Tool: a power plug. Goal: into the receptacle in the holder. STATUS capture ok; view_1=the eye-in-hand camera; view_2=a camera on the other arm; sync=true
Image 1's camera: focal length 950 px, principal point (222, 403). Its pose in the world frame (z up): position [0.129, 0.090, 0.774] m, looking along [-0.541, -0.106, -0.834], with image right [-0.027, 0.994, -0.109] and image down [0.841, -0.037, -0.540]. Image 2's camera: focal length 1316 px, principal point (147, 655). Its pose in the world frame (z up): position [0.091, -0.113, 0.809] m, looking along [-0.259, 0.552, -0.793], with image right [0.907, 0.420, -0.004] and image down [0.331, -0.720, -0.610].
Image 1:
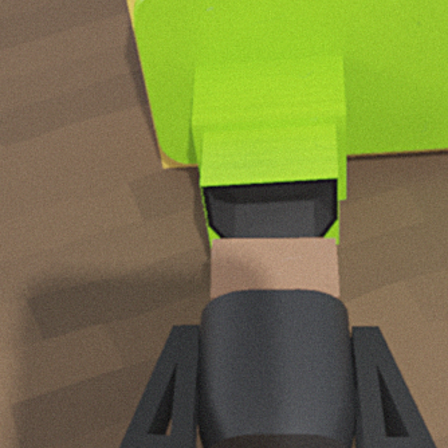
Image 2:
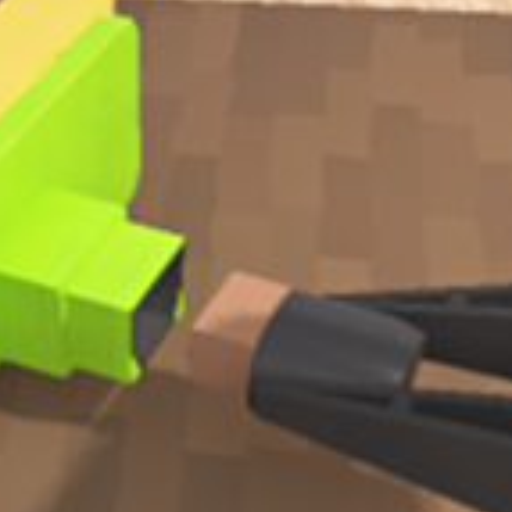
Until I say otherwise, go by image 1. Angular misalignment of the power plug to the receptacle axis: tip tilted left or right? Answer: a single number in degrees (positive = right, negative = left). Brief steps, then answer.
Tip at (272, 264)
30 mm back along its center line: (276, 404)
If it were straight, that would be at (272, 401)
The difference has a component of 3.3 px right
At about 6.0 px/mm, that's 3.3 / 6.0 = 0.5 mm
Its rear end leans asin(0.5 / 30) = 1° that way, so its tip points left
So: -1

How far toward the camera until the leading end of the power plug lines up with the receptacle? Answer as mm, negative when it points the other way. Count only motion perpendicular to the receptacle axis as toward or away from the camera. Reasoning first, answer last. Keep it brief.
Image 1: tip at (272, 264), receptacle at (272, 215)
Image 2: tip at (208, 330), receptacle at (157, 311)
Let g be the gap along the axis, d the offset away from image 1's camera, and s the offset to the right in image 1
s ≈ 0.1 mm
In image 1 it looks 8.7 mm out along the axis: 0.72 g + 0.69 d = 8.7
In image 2 it looks 0.8 mm across the axis (down is positive): 0.8 d - 0.6 s = 0.8
Solving: g = 11.1 mm, d = 1.1 mm
So: +1.1

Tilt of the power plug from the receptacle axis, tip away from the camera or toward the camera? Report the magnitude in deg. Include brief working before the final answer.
If it were straight, the power plug would be seen about 49° from end-on
It's seen about 51° from end-on
Its rear end leans 51 - 49 = 2° away from the camera, so its tip points toward the camera
So: toward, 2 degrees

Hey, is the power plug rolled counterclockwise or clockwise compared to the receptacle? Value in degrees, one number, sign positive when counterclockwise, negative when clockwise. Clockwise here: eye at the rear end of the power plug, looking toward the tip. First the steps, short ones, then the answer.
Across its tip, its midline runs from (213, 264) to (332, 263)
Matched to the receptacle, that would run from (213, 268) to (332, 260)
So it's rolled about 5° clockwise
So: -5

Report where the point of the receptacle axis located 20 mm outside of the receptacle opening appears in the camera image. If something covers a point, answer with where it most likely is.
(272, 298)

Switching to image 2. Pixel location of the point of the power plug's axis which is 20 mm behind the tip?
(303, 359)

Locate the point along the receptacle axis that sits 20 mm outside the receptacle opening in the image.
(250, 337)

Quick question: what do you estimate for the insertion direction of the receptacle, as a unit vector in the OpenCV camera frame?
[-0.91, -0.33, 0.26]

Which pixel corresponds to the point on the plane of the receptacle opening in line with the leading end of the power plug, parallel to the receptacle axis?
(157, 315)

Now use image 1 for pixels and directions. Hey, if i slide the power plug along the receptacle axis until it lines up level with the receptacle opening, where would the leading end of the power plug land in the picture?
(272, 219)

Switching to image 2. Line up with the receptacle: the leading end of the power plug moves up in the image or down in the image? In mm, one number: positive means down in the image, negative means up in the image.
-0.8

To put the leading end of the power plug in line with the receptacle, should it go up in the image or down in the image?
up

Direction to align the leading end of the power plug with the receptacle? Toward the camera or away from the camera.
toward
